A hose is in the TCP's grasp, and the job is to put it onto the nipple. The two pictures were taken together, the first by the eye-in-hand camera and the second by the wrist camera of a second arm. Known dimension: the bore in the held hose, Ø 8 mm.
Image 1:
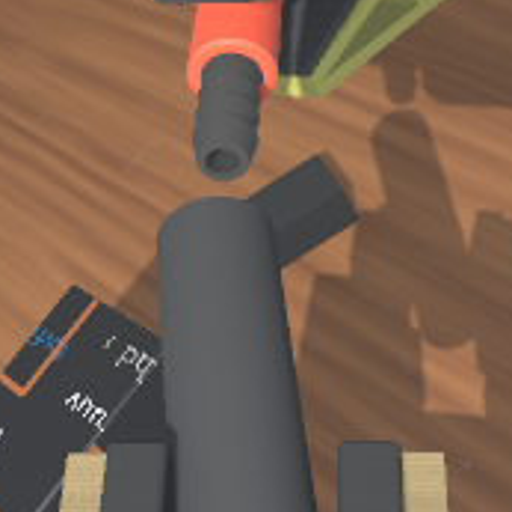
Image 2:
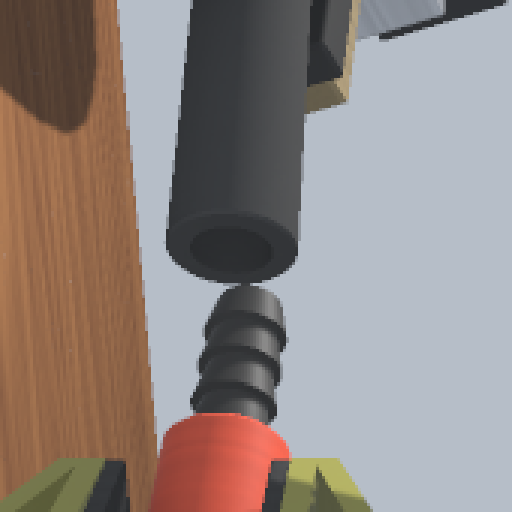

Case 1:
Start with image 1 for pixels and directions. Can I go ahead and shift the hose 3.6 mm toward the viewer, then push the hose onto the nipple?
Not yet. Tilt the hose's back end 7.9° to the left, pivoting on its leading end. Then make that move, and slide it straight on.
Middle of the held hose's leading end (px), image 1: [215, 237]
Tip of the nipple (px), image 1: [222, 161]
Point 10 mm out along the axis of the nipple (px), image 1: [216, 226]
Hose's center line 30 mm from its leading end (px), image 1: [240, 476]
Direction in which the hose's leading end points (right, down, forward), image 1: [-0.15, -0.83, 0.54]
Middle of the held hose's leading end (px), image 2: [231, 250]
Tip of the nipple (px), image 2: [250, 305]
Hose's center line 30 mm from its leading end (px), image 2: [250, 18]
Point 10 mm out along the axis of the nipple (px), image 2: [263, 225]
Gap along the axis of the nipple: 8.2 mm
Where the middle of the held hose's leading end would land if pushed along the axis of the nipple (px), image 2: [219, 317]
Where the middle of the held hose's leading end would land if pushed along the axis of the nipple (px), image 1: [220, 185]
